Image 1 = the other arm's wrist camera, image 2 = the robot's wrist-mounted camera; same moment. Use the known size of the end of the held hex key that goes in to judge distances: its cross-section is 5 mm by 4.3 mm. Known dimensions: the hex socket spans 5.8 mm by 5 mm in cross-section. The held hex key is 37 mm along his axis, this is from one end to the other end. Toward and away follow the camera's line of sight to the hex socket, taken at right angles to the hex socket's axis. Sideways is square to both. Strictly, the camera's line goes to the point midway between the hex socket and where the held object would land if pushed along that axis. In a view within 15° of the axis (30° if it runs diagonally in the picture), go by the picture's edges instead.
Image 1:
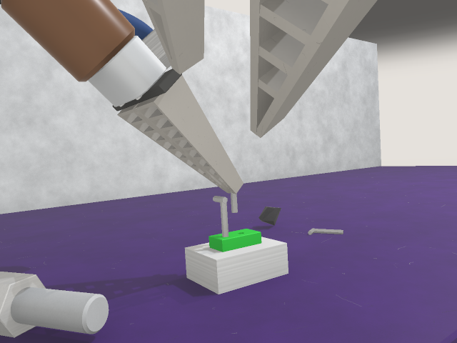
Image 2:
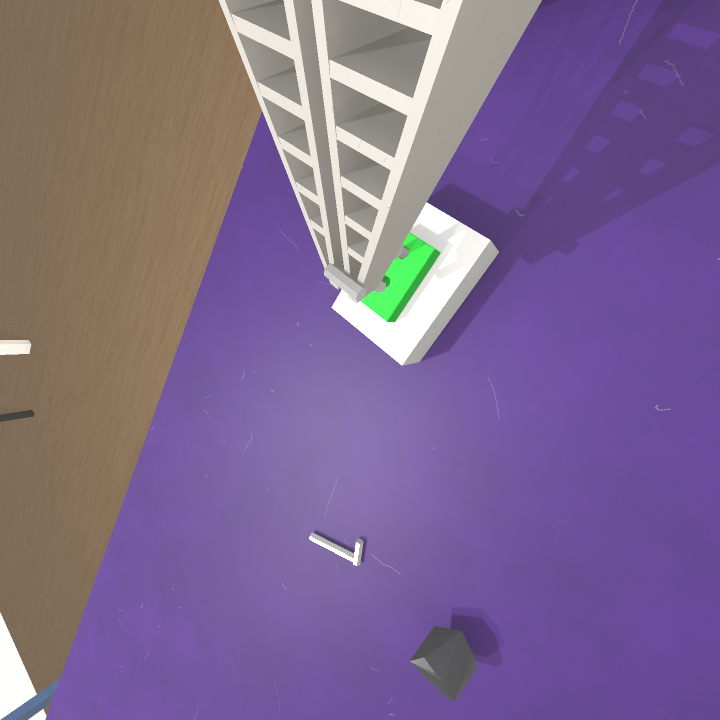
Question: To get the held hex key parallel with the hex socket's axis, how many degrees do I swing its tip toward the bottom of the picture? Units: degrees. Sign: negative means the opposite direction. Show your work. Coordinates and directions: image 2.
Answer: Tip at [381, 286]
30 mm back along its center line: [341, 275]
If it were straight, that would be at [341, 275]
The difference has a component of 0.0 px toward the bottom of the picture
At about 3.11 px/mm, that's 0.0 / 3.11 = 0.0 mm
Its rear end leans asin(0.0 / 30) = 0° that way
Final answer: 0

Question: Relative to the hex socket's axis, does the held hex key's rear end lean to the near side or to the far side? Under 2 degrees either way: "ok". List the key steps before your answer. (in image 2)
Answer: Tip at [381, 286]
30 mm back along its center line: [341, 275]
If it were straight, that would be at [341, 275]
The difference has a component of 0.0 px to the far side
At about 2.57 px/mm, that's 0.0 / 2.57 = 0.0 mm
Its rear end leans asin(0.0 / 30) = 0° that way
Final answer: ok

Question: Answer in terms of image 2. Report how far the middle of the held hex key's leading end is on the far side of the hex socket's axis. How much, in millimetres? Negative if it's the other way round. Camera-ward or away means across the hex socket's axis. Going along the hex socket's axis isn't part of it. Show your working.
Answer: Image 2: tip at [381, 286], hex socket at [384, 281]
Image 1: tip at [234, 212], hex socket at [240, 233]
Let g be the gap along the axis, d the offset away from image 2's camera, and s the offset downward in image 2
s ≈ 2.3 mm
In image 2 it looks 0.7 mm out along the axis: 0.44 g + 0.9 d - 0.01 s = 0.7
In image 1 it looks 16.7 mm out along the axis: 0.98 g - 0.13 d + 0.17 s = 16.7
Solving: g = 15.7 mm, d = -6.9 mm
Final answer: -6.9

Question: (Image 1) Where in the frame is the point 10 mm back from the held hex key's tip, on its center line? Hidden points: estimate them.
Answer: [234, 200]

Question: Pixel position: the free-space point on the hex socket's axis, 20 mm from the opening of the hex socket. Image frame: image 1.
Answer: [239, 208]

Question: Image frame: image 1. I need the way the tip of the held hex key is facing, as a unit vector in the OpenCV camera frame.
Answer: [0.06, 1.00, 0.06]

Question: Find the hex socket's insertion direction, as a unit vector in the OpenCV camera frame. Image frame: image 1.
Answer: [0.06, 1.00, 0.06]

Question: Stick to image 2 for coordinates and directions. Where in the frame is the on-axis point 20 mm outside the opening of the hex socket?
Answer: [363, 275]

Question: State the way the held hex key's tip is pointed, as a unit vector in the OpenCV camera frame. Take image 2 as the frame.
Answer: [0.48, -0.06, 0.87]

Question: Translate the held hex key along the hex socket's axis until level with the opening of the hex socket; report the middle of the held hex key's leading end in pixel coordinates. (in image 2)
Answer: [396, 290]

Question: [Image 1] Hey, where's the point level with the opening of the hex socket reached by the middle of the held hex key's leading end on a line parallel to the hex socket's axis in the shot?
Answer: [235, 231]

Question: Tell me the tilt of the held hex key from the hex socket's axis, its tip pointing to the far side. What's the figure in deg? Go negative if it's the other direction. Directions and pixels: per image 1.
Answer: 0

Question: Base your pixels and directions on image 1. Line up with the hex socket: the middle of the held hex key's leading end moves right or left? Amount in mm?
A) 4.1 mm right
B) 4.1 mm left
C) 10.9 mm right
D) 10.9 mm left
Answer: A

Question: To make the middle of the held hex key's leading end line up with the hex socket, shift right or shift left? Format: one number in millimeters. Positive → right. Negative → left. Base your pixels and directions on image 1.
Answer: 4.1
